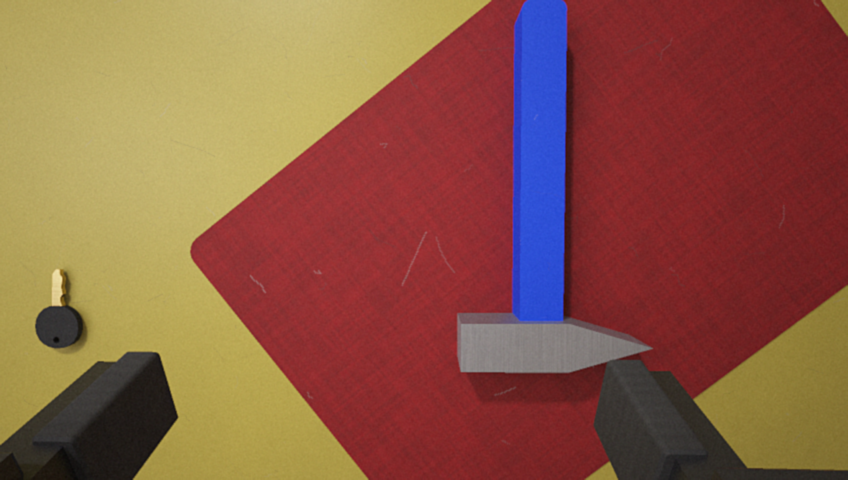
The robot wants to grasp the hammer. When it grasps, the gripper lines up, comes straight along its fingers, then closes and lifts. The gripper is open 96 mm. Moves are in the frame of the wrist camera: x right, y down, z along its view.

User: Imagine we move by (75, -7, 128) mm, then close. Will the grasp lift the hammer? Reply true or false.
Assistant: true

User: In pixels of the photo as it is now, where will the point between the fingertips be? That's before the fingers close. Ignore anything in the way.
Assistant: (545, 289)

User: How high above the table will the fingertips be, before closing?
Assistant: 19 mm

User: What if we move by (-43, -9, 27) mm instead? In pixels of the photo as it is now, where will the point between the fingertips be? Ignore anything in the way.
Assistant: (244, 322)

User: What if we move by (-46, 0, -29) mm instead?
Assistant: (61, 461)
